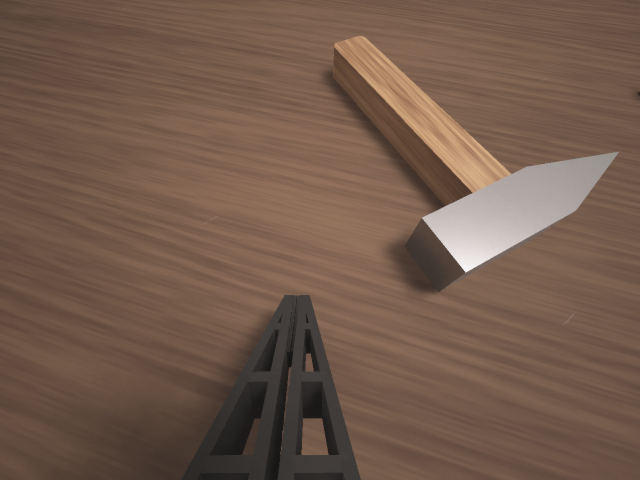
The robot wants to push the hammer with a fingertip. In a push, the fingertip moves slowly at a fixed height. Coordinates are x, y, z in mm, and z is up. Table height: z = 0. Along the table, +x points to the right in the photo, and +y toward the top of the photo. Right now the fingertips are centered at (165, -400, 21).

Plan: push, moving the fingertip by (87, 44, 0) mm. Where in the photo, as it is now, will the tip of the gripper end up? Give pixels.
(471, 216)

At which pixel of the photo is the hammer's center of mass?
(492, 208)

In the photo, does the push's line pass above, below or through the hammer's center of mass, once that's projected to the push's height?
Through it

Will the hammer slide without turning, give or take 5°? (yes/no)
yes

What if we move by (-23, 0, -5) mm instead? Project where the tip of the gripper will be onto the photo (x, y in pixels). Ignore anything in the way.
(247, 305)
